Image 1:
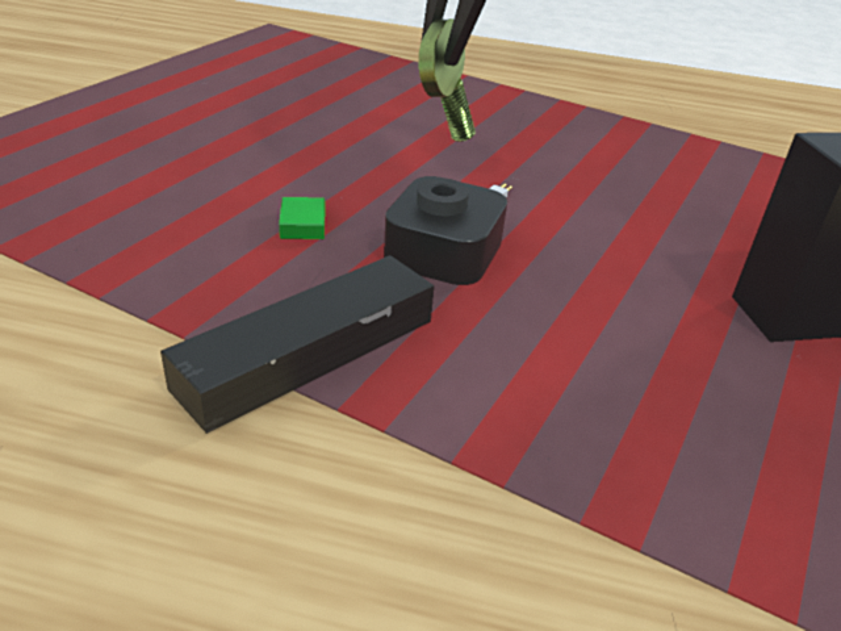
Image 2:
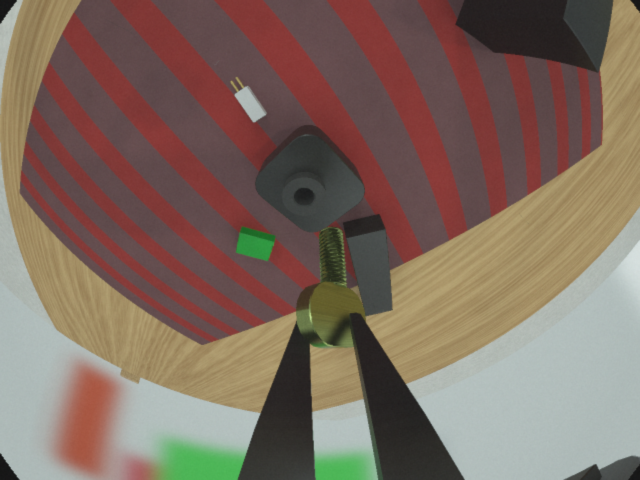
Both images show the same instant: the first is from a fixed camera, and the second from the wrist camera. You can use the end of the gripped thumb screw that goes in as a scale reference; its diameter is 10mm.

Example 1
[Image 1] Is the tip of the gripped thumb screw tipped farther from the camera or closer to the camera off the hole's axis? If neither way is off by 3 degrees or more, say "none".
Farther
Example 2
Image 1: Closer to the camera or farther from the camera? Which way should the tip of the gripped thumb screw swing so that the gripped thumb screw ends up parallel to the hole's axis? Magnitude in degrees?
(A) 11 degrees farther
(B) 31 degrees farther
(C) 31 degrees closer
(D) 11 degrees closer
D
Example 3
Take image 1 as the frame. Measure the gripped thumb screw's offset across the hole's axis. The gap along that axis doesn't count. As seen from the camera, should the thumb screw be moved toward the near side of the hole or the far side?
far
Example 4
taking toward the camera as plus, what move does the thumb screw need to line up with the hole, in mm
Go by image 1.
-9.2 mm
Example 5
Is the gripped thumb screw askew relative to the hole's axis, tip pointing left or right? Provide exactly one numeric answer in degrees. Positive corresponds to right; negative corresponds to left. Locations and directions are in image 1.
18
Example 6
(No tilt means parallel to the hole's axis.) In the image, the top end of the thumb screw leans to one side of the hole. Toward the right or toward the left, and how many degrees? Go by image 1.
Toward the left, 18°
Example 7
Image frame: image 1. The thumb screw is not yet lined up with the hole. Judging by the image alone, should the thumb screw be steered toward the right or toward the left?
Toward the left
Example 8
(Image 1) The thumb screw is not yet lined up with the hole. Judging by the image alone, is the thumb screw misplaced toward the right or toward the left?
Toward the right
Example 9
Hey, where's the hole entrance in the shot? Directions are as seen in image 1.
(443, 189)
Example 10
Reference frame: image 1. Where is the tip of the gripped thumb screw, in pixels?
(463, 134)
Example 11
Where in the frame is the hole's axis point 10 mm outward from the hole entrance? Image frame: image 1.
(445, 168)
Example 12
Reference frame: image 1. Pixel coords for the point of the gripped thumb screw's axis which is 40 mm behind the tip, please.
(438, 43)
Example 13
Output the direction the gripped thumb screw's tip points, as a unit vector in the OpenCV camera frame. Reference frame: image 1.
[0.26, 0.66, 0.70]
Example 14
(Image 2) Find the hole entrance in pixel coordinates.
(304, 197)
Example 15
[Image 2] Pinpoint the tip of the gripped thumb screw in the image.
(330, 232)
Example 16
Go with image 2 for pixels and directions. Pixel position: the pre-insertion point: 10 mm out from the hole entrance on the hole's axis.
(304, 208)
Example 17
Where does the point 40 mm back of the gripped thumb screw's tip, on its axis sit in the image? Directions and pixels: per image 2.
(336, 332)
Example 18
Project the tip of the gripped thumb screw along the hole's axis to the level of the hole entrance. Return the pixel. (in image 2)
(326, 196)
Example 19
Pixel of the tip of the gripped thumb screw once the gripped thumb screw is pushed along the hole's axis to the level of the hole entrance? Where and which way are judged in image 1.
(456, 201)
